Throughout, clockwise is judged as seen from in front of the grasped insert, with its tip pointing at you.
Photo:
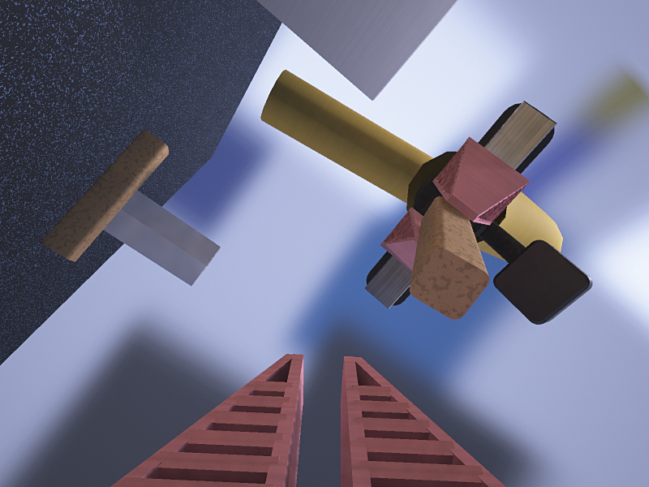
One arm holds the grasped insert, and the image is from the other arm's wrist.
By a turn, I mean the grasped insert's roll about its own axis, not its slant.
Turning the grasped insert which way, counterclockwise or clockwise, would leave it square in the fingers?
Clockwise
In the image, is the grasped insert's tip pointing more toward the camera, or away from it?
Toward
